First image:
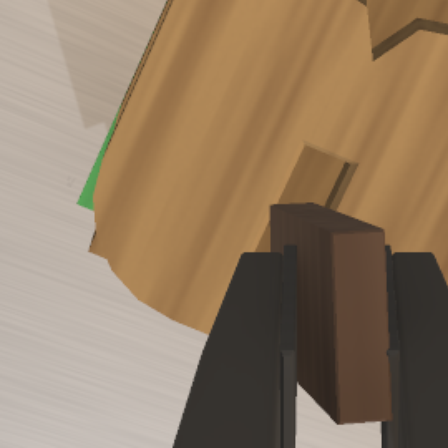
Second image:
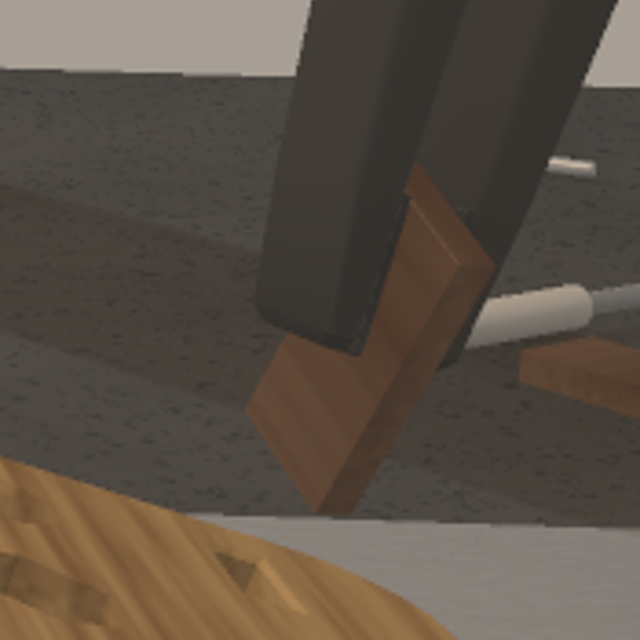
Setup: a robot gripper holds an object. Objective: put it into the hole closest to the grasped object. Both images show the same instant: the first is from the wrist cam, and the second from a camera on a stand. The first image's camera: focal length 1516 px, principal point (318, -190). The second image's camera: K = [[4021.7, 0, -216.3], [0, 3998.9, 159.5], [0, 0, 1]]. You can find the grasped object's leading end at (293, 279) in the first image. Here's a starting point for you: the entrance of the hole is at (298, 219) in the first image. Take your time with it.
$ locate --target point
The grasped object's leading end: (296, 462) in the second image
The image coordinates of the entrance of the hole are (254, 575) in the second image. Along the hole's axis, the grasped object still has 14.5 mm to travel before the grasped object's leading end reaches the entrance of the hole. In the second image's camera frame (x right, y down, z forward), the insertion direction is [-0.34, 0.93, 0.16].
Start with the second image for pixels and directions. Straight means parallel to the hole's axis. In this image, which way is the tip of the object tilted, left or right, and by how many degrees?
Left, 6.5 degrees

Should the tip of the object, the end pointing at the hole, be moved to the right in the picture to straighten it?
Yes

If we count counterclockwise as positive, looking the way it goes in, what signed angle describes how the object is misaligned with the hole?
24.0°

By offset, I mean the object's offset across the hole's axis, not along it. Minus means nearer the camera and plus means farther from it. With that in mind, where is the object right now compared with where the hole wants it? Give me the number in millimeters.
+1 mm

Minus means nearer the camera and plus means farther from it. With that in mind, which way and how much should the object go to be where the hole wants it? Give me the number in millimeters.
-1 mm

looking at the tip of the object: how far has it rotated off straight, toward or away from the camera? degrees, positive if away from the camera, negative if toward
+22.8°

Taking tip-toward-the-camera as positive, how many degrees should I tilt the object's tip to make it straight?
22.8 degrees

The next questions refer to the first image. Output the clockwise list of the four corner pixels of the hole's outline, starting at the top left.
(304, 147), (350, 166), (291, 290), (246, 271)

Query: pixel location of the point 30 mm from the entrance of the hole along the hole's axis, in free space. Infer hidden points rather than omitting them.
(294, 338)

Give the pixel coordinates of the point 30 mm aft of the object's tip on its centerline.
(342, 313)

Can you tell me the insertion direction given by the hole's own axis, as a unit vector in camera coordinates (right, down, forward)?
[0.00, -0.18, 0.98]

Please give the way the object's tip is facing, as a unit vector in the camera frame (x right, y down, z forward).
[-0.19, 0.18, 0.97]

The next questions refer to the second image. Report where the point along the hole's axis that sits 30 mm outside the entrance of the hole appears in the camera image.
(346, 345)

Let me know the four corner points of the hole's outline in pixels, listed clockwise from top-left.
(209, 542), (259, 558), (300, 610), (249, 594)

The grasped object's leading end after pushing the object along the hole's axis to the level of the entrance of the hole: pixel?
(252, 573)

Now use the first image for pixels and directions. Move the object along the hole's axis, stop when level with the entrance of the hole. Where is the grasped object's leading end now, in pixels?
(295, 225)
